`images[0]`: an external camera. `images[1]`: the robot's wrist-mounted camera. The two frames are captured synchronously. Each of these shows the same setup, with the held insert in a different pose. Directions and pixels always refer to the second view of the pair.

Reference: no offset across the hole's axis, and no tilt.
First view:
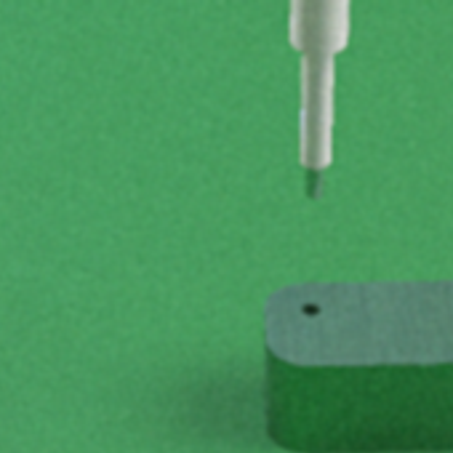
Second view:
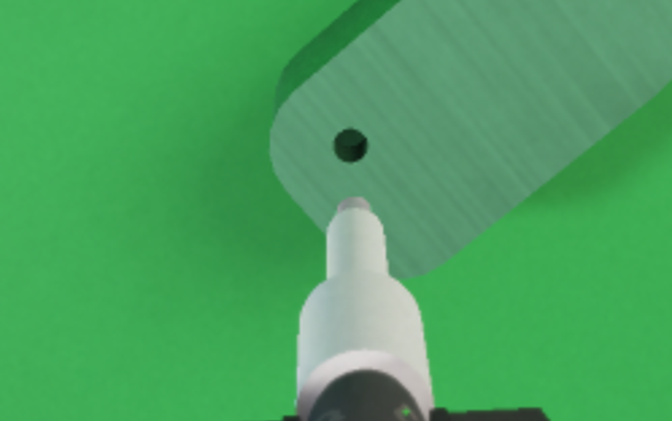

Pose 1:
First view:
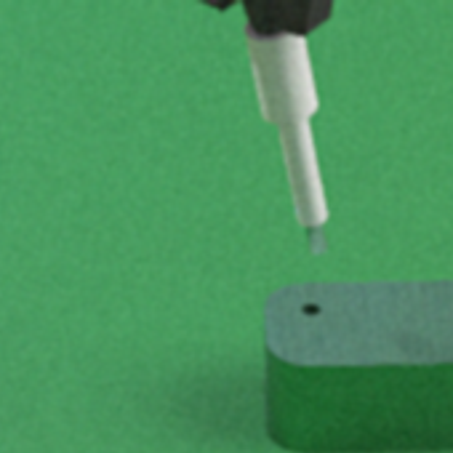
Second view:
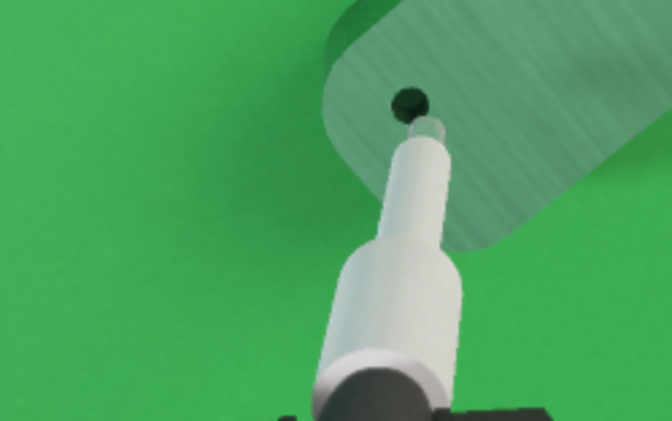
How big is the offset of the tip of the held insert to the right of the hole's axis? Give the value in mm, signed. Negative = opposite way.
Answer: 1.0
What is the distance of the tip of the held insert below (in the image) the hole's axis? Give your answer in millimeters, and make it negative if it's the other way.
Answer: -0.9
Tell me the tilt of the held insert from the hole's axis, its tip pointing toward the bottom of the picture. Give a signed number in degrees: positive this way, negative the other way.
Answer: -9
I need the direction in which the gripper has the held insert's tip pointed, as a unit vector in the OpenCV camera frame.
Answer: [0.10, -0.55, 0.83]
